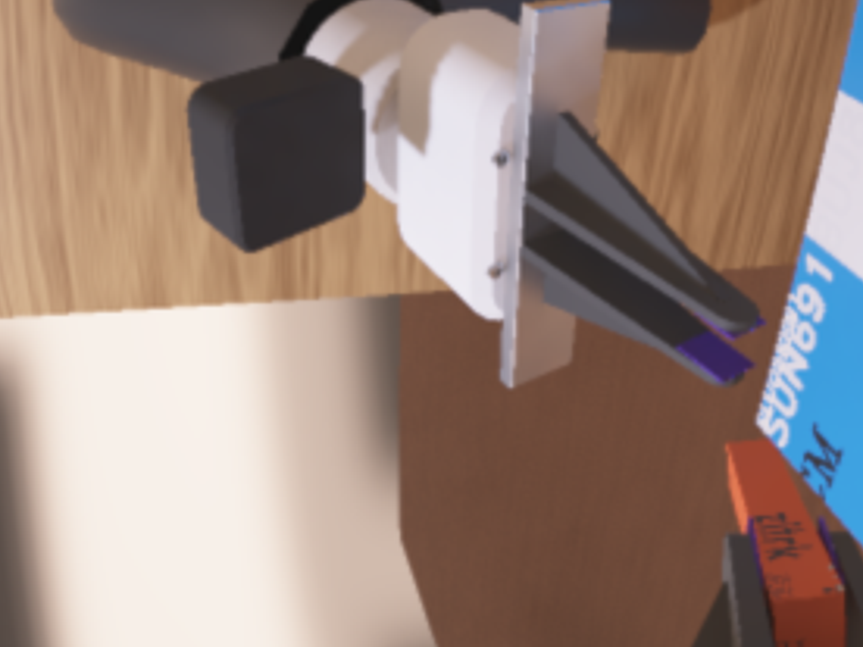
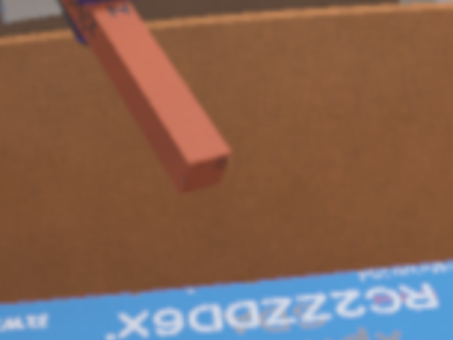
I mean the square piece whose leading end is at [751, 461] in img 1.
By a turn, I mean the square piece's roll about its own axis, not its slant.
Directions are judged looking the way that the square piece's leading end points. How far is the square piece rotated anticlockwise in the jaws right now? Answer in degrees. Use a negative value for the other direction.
6
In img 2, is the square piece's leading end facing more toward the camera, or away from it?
Toward
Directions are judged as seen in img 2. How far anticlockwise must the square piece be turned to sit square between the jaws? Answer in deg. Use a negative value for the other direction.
6
